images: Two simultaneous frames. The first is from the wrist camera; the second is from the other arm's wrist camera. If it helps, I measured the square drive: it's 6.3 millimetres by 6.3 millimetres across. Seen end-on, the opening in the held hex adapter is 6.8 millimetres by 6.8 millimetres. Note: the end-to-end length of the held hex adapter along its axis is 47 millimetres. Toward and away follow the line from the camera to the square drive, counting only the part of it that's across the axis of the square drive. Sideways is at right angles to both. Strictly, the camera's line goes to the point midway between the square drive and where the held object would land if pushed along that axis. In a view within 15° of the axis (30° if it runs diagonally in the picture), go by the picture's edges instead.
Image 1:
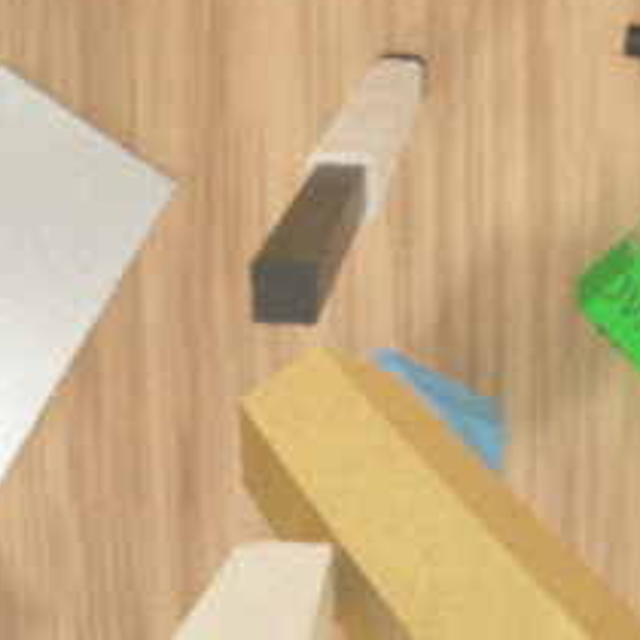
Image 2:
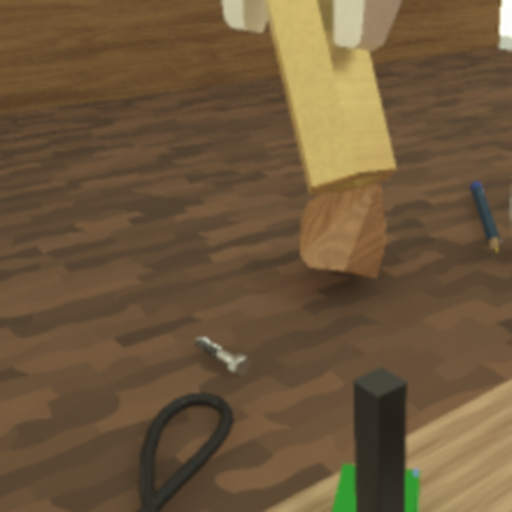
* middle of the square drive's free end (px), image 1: (283, 293)
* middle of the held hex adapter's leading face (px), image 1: (319, 428)
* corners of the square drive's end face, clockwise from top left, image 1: (250, 259), (316, 262), (317, 325), (251, 323)
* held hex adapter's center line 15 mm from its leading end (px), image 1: (398, 526)
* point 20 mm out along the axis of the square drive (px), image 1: (245, 362)
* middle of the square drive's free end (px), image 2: (380, 381)
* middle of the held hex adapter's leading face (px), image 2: (352, 183)
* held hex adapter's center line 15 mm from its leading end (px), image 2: (329, 85)
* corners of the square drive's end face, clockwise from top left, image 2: (351, 380), (381, 367), (408, 382), (378, 397)
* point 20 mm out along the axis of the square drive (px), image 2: (379, 266)
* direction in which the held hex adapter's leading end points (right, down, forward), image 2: [0.23, 0.97, 0.01]
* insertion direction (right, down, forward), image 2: [0.01, 0.89, 0.45]
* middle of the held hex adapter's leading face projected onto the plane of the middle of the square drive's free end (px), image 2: (355, 361)
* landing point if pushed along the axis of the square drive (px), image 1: (362, 307)

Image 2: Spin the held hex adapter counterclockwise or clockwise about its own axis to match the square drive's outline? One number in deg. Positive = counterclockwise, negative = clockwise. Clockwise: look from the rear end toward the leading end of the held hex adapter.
0

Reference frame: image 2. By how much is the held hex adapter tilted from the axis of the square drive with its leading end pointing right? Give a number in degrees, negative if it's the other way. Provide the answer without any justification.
13

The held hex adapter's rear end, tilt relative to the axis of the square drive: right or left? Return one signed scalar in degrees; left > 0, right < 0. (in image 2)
13

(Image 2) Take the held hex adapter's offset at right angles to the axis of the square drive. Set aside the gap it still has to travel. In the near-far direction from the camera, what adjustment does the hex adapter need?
Move it nearer the camera.

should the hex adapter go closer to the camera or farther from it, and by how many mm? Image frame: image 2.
closer to the camera, 6 mm

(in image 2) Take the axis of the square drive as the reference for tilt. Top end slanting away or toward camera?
away

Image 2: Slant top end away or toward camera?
toward
